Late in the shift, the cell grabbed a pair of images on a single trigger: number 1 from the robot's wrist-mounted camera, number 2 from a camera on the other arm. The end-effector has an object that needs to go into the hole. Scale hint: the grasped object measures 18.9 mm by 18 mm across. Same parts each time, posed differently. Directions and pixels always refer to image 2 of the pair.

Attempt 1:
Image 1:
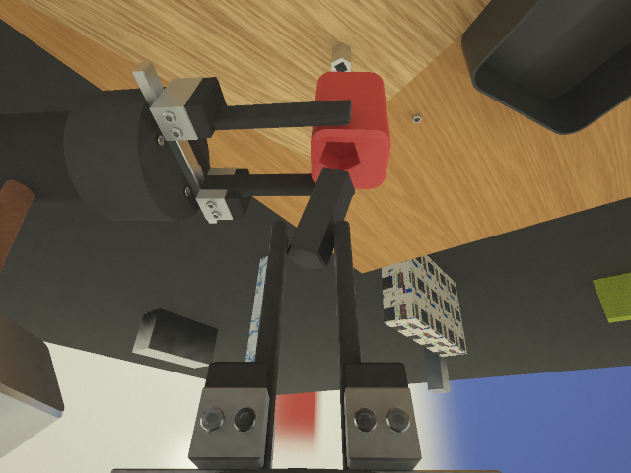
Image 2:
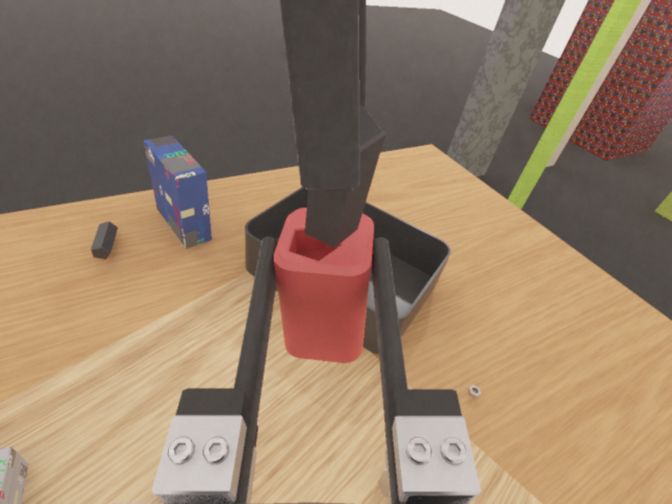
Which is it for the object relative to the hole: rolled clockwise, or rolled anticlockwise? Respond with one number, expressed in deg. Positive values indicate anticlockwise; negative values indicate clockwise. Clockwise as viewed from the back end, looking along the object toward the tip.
0
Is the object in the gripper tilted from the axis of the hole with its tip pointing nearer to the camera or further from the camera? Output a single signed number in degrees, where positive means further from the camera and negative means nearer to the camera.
17
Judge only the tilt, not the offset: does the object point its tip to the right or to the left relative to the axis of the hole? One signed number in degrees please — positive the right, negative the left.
-6
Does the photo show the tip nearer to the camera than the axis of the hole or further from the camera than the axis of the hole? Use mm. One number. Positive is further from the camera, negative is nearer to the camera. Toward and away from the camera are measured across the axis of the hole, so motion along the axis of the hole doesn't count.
-2
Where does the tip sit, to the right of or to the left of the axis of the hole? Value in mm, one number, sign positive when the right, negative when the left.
6
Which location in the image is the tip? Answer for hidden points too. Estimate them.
(329, 225)

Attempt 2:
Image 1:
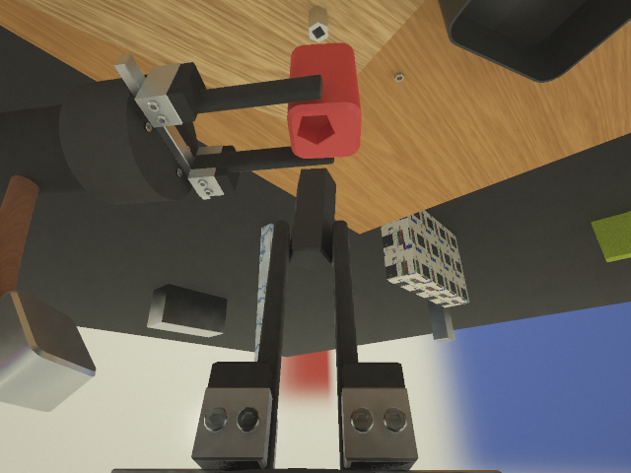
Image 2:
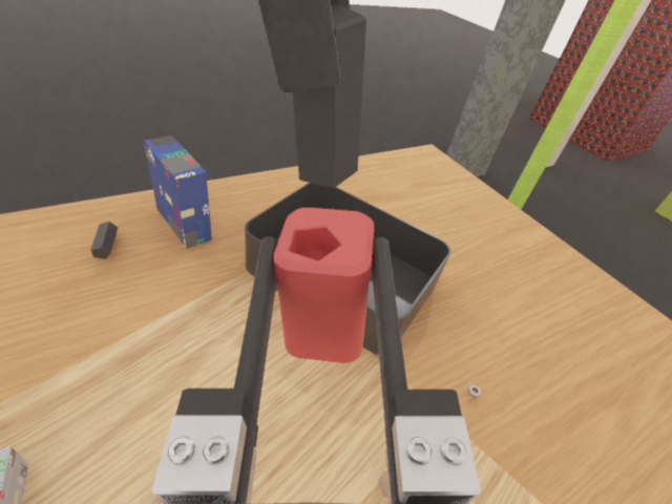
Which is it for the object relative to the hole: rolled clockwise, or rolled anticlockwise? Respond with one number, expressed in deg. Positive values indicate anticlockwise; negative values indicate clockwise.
4
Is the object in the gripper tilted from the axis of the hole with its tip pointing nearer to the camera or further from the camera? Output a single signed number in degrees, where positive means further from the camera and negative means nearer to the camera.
4
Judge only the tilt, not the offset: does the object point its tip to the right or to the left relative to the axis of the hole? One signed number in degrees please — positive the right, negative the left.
0
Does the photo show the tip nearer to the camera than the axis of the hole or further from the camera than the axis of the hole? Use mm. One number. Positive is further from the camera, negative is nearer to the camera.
-1
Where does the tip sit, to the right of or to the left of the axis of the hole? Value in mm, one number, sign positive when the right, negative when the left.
5
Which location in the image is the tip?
(326, 172)

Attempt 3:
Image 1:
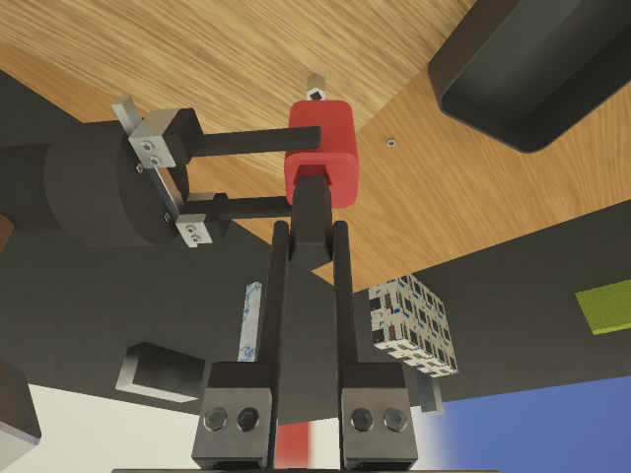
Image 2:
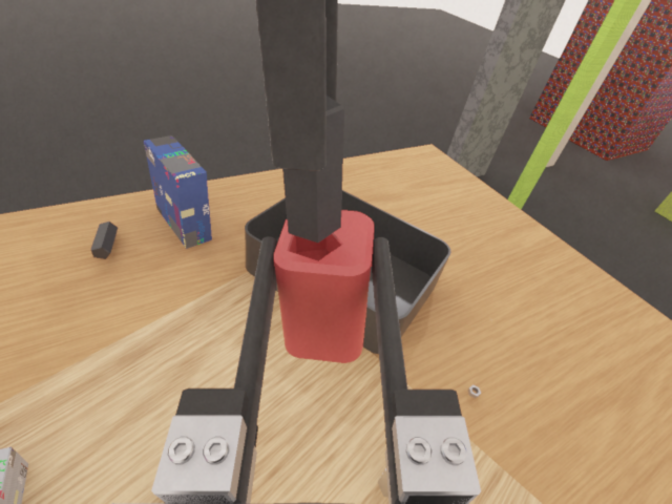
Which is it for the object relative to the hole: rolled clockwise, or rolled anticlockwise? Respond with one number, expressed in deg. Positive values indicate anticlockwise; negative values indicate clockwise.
0
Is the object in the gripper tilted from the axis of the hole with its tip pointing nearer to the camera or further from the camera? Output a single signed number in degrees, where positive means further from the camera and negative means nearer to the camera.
0
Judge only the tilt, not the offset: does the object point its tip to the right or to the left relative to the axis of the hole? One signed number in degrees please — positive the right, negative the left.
0
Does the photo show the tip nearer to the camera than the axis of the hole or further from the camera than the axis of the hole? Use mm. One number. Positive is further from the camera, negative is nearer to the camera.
0
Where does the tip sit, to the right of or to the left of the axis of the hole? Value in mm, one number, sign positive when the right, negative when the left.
0
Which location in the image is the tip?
(313, 227)

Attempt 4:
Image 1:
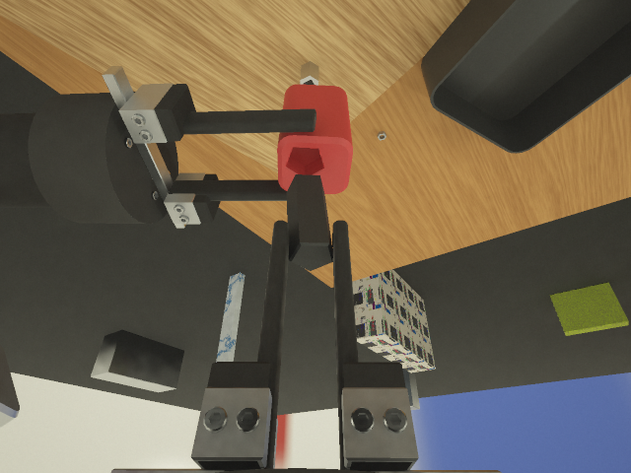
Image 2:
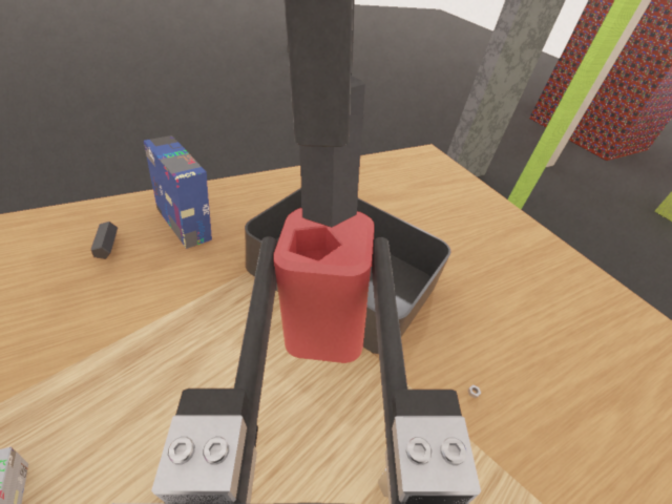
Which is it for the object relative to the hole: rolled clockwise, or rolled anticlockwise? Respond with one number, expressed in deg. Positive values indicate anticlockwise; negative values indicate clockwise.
-4
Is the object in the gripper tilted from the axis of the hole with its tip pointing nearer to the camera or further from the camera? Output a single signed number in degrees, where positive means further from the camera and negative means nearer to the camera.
-5
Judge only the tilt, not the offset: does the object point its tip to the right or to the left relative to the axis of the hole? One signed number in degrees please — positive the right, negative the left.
-1
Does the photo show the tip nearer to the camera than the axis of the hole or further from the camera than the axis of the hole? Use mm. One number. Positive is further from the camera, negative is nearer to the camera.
0
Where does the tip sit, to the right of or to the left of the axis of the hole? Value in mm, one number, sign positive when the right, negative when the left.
5
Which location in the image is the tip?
(328, 213)

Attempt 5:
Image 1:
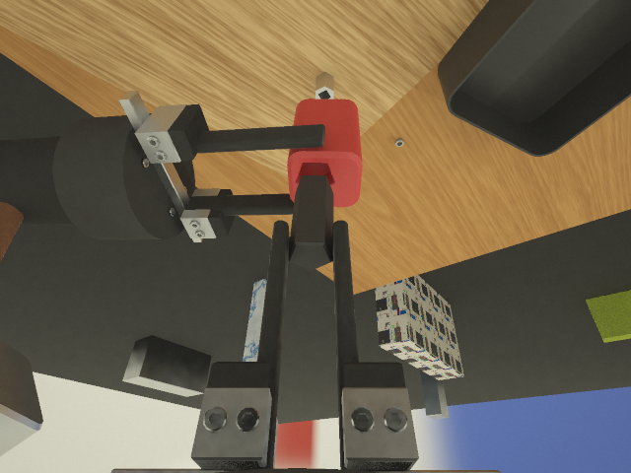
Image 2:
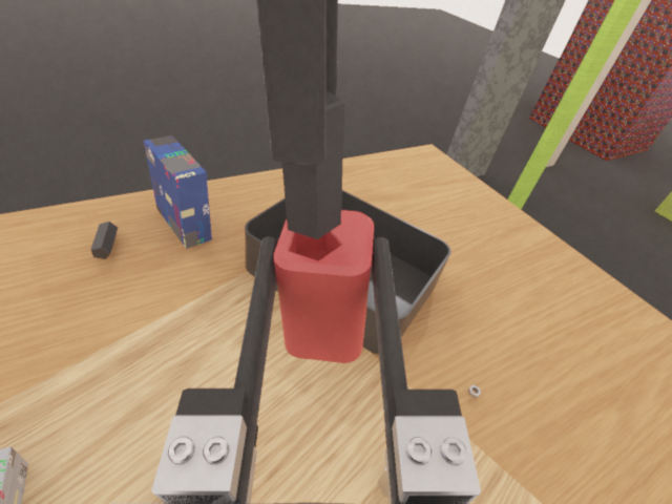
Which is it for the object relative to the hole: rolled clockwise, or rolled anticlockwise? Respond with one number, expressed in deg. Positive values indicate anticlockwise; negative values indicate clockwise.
0
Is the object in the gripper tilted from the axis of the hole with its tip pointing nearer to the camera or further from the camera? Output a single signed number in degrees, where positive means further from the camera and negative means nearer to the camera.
0
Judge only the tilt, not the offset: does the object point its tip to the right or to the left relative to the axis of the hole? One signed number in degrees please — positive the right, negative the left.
0
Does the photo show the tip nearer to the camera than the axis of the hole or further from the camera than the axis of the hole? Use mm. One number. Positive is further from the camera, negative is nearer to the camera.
0
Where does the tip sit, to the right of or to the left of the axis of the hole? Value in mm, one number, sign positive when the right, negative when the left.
0
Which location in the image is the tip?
(313, 223)
